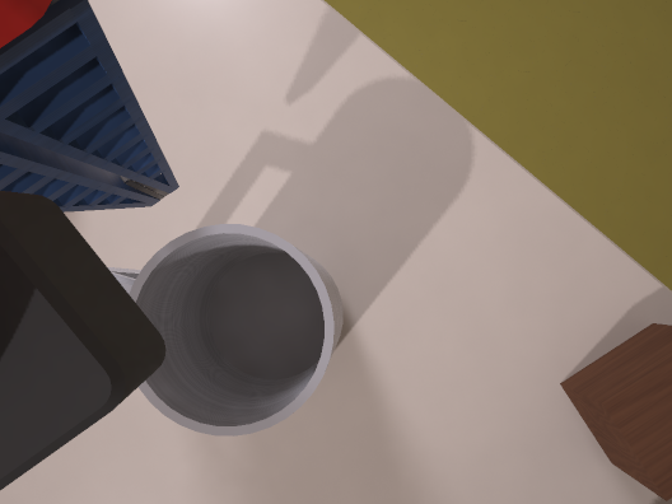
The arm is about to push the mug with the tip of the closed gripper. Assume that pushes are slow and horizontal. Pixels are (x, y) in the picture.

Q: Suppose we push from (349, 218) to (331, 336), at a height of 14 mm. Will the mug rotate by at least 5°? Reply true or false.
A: true

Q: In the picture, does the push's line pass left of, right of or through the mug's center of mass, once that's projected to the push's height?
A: Right of it

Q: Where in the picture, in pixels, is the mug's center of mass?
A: (247, 316)

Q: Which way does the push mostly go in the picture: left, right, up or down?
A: down
